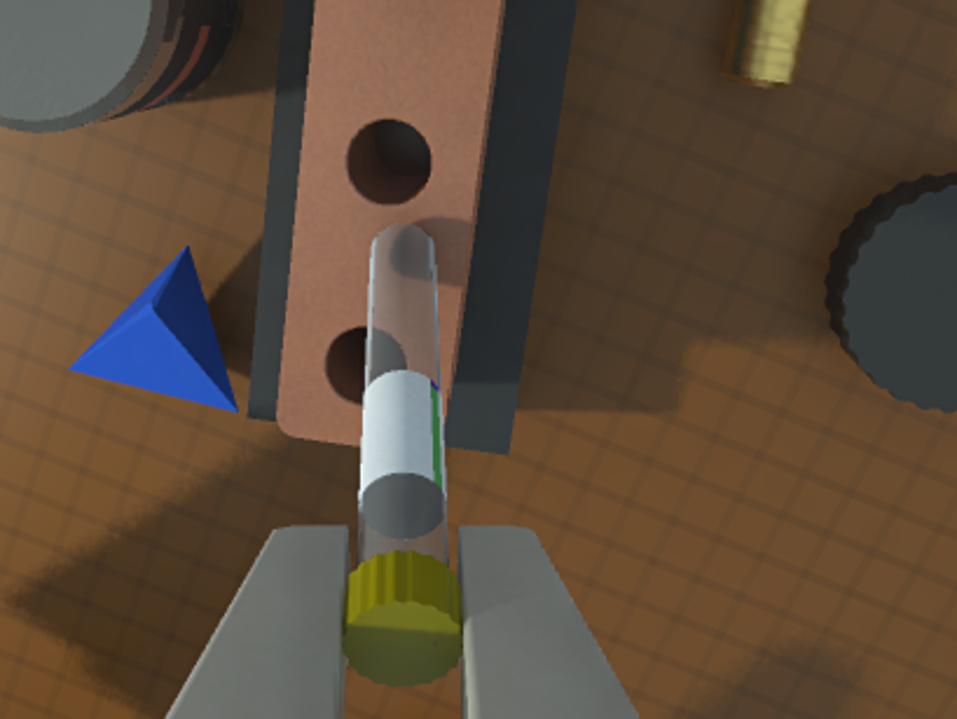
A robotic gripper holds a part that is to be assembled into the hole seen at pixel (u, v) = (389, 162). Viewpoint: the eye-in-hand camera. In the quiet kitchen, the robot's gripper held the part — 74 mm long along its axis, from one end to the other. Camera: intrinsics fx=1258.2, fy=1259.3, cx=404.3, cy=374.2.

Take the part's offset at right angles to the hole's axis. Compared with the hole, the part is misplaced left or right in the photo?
Right
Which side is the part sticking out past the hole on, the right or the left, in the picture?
right
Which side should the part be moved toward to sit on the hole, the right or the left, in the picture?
left
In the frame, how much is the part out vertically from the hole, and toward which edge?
11.7 mm, toward the bottom edge
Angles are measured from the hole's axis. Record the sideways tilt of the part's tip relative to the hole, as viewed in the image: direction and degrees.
Left, 5°
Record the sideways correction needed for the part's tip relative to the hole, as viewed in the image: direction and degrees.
Right, 5°
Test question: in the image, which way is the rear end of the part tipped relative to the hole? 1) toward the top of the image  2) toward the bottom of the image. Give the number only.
2
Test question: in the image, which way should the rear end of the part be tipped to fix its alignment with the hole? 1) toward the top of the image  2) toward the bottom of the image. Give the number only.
1
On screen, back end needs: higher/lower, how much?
Higher, 19°
